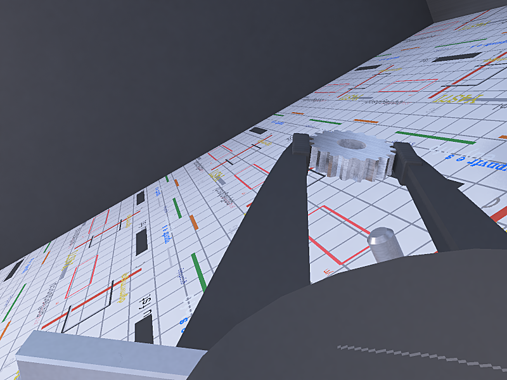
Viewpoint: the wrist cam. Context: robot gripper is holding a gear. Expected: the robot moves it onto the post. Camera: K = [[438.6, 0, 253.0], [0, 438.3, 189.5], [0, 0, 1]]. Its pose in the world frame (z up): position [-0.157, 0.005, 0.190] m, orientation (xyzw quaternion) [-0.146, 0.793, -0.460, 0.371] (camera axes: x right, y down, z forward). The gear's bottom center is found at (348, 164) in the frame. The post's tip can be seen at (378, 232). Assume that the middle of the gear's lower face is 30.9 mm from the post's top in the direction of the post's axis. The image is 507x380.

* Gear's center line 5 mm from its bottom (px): (350, 152)
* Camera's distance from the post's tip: 18.9 cm
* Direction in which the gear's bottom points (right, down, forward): [-0.06, 0.90, 0.44]
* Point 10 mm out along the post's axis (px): (369, 212)
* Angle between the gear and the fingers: 90 degrees
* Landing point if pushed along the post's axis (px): (376, 226)
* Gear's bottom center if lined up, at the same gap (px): (349, 168)
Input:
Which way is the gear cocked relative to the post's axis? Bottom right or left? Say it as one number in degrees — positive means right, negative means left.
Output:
-31
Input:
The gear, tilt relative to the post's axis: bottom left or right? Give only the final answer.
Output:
Left
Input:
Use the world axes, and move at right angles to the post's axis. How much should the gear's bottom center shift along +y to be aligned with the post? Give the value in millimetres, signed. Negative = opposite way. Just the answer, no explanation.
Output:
4.2
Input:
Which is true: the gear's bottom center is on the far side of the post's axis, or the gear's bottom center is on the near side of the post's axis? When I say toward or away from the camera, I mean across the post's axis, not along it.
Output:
Far side
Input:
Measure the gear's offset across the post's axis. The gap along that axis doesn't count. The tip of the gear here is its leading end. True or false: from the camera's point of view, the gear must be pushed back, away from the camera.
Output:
False
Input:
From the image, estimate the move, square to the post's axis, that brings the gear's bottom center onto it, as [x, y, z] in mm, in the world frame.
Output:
[-2.6, 4.2, 0.0]
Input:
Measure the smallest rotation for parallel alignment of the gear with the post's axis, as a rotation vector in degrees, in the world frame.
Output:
[-14, 27, 0]
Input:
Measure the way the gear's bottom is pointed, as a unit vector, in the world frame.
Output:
[0.46, 0.24, -0.86]
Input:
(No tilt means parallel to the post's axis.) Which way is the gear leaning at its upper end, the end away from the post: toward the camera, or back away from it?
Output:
Toward the camera
